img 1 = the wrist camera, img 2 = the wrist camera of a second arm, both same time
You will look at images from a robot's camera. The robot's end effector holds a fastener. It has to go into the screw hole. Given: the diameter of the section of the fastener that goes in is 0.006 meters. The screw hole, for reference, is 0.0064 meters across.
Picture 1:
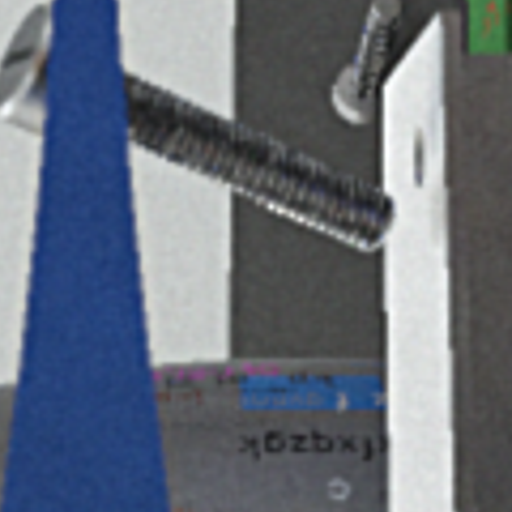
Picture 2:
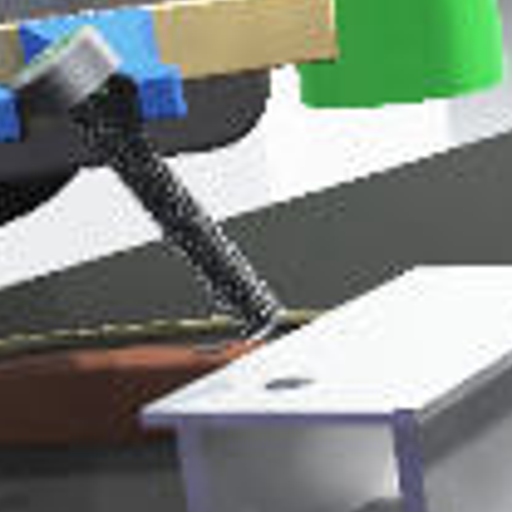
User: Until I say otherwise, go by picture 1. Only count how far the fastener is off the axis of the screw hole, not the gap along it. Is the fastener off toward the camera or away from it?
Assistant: toward
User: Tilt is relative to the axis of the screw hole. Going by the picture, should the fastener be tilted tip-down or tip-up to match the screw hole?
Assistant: tip-up
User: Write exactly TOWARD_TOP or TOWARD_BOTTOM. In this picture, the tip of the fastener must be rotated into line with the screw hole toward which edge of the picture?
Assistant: TOWARD_TOP
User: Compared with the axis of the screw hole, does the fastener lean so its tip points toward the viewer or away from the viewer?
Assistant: Away
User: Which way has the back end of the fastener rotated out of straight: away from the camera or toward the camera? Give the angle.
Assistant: Toward the camera, 22°
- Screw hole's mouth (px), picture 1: (418, 156)
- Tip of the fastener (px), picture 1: (379, 223)
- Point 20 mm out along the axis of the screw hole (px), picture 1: (216, 152)
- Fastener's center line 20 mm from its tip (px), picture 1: (200, 140)
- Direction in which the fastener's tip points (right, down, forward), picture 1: [0.87, 0.41, 0.29]
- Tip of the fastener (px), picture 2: (266, 325)
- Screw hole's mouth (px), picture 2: (287, 383)
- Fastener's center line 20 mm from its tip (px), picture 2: (157, 189)
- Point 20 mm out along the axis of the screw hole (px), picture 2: (262, 207)
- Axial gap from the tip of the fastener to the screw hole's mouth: 5.0 mm
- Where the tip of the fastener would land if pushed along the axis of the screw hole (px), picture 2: (272, 367)
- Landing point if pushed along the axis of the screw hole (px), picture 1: (431, 224)
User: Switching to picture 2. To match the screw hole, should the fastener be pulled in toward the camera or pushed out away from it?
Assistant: Pulled in
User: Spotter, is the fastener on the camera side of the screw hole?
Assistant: No
